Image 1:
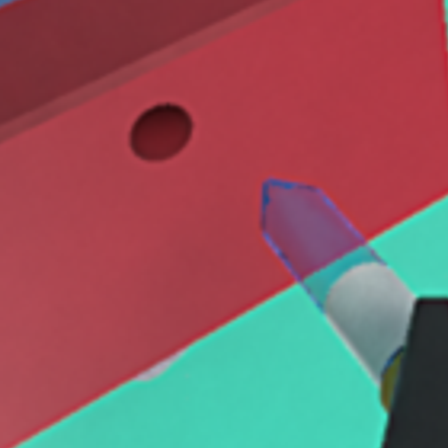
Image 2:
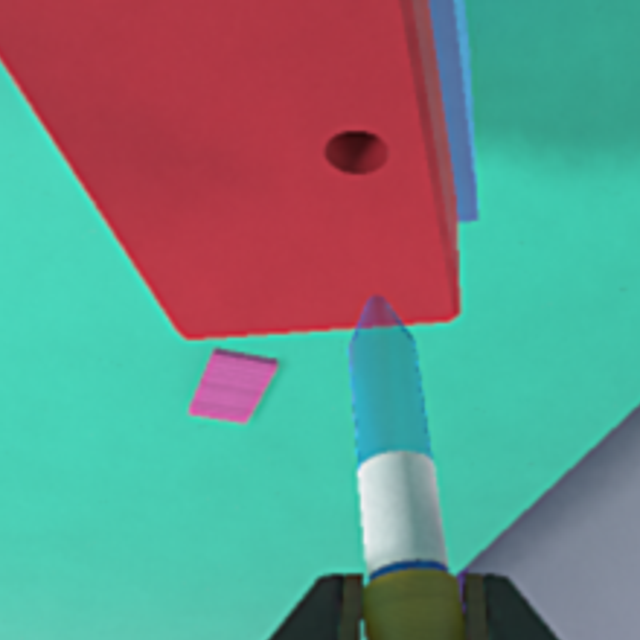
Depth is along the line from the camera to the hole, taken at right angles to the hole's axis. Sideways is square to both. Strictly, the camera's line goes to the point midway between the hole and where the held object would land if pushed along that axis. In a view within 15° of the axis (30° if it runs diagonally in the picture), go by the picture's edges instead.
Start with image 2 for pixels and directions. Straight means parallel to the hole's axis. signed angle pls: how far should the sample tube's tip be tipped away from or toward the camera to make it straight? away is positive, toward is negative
-5°
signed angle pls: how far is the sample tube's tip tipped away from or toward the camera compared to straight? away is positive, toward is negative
+5°
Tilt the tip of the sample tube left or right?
Right
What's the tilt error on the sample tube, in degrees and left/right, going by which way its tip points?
6° left
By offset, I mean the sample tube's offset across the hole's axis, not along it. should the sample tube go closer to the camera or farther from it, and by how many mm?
closer to the camera, 5.8 mm
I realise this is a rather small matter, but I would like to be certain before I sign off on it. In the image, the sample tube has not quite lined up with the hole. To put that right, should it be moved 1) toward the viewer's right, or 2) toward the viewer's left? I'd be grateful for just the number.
2
